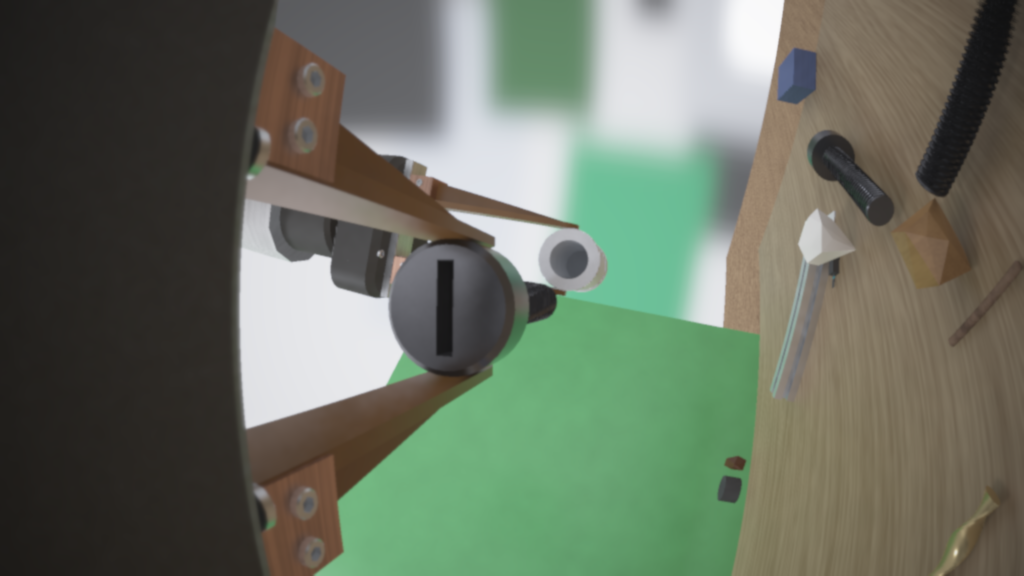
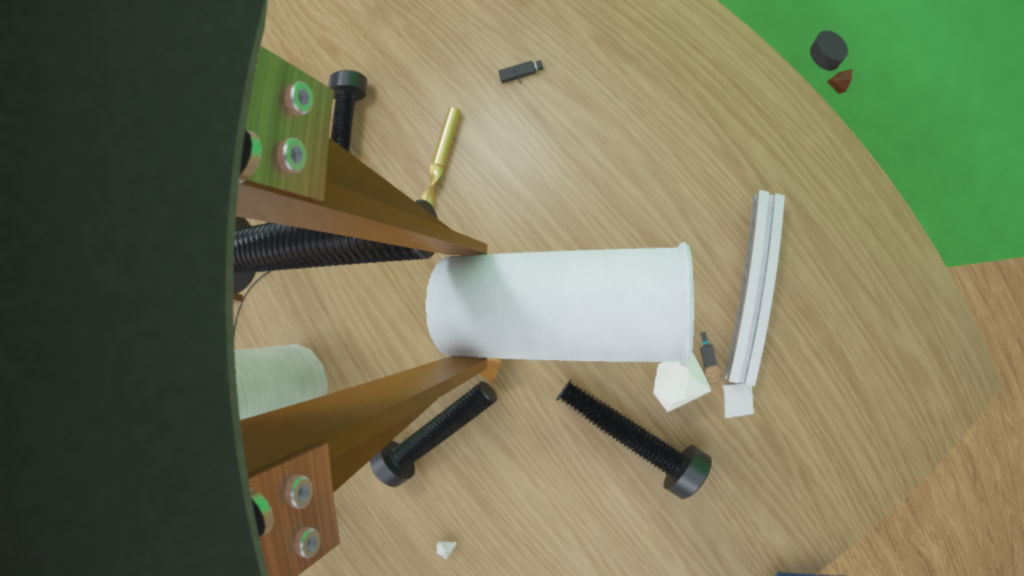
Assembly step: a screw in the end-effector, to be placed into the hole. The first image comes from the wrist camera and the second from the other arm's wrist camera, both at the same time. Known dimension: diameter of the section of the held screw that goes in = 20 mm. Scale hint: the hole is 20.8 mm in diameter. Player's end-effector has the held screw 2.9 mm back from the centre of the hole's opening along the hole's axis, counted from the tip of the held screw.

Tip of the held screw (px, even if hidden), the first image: (539, 301)
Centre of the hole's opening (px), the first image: (568, 259)
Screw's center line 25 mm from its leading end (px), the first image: (528, 302)
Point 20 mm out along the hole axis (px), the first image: (564, 256)
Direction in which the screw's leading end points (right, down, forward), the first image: [0.27, 0.01, 0.96]
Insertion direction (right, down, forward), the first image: [0.25, -0.01, 0.97]
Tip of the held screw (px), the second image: (427, 229)
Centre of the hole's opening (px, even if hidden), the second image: (450, 306)
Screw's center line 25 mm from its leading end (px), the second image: (364, 235)
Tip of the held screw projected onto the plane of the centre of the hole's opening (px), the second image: (434, 228)
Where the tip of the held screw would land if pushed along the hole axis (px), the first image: (540, 301)
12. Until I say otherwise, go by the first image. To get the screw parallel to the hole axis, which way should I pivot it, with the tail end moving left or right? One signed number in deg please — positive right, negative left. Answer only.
1
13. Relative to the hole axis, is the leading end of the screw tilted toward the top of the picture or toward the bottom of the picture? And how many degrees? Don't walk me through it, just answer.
1° down
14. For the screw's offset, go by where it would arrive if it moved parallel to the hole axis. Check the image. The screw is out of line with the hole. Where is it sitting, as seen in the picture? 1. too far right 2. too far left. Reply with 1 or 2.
2
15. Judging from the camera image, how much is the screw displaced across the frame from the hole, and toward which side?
15 mm toward the left
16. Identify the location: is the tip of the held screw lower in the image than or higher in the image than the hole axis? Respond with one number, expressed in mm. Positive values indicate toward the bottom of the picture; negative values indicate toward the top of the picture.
22
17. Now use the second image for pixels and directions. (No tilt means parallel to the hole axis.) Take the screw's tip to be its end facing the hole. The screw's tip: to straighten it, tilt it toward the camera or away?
Toward, by 2°.
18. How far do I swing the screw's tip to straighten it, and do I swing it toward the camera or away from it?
2°, toward the camera
